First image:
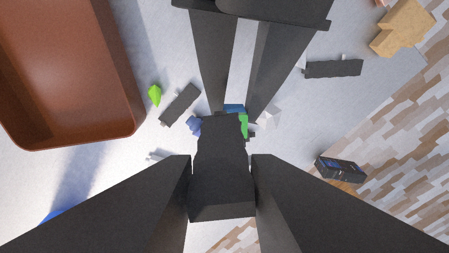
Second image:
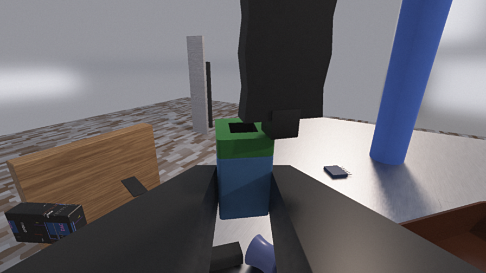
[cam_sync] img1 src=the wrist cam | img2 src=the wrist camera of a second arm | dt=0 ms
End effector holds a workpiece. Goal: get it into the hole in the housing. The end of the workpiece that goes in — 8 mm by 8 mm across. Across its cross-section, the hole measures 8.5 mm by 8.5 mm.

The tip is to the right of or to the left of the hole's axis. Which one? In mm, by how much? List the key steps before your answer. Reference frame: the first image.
Tip at (221, 116), hole at (235, 127)
Gap along the axis ≈ 0.9 mm
Pushed straight in, it lands at (221, 115)
Its miss has a component of 12.6 px to the left
Scale that way ≈ 1.5 px/mm
Offset = 12.6 / 1.5 = 8.4 mm
So: 8.4 mm left

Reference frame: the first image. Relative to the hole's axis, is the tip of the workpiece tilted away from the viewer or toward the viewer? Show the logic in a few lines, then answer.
Tip at (221, 116)
50 mm back along its center line: (221, 158)
If it were straight, that would be at (221, 152)
The difference has a component of 6.5 px away from the viewer
At about 2.07 px/mm, that's 6.5 / 2.07 = 3.1 mm
Its rear end leans asin(3.1 / 50) = 4° that way, so its tip points toward the viewer
So: toward

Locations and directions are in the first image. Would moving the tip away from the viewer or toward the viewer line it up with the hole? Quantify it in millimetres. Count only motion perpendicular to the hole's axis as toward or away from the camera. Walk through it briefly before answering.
The first image: tip at (221, 116), hole at (235, 127)
The second image: tip at (278, 133), hole at (242, 127)
Let g be the gap along the axis, d the offset away from the first image's camera, and s the offset to the right in the first image
s ≈ -8.4 mm
In the first image it looks -8.8 mm out along the axis: 0.36 g + 0.93 d + 0.08 s = -8.8
In the second image it looks -1.8 mm out along the axis: 0.92 g + 0.37 d - 0.09 s = -1.8
Solving: g = 0.9 mm, d = -9.1 mm
So: 9.1 mm away
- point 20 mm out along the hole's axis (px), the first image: (237, 139)
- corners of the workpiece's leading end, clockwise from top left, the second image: (261, 130), (285, 128), (298, 137), (270, 140)
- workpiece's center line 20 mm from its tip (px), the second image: (283, 60)
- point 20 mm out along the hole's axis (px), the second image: (243, 60)
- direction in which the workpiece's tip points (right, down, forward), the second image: [-0.01, 0.93, 0.37]
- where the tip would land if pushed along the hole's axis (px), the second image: (278, 136)

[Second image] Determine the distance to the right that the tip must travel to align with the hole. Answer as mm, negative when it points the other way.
-10.9

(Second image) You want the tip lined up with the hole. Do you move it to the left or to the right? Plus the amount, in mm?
10.9 mm left

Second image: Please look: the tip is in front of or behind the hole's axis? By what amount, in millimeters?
5.9 mm in front

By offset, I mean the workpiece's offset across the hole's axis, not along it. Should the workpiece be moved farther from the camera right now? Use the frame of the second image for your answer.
Yes
